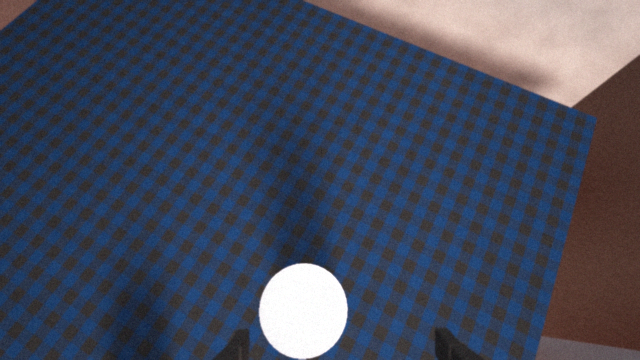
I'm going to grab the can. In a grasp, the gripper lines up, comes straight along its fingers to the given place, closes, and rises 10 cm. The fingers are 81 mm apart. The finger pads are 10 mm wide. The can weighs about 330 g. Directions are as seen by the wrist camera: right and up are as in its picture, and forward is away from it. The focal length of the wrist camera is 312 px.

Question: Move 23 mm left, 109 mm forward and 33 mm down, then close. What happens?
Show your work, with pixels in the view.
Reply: Open fingertips: (251, 312) and (354, 312)
Their height above the table: 110 mm
Way in: clear.
The fingers overlap it by 14 mm from their tips.
Width at the pads: 65 mm
Once gripped, the pads press on it head-on.
Weight: about 330 g
Center of mass: (306, 307)
The pads can hold that.
Answer: It's held firmly, and lifts cleanly.
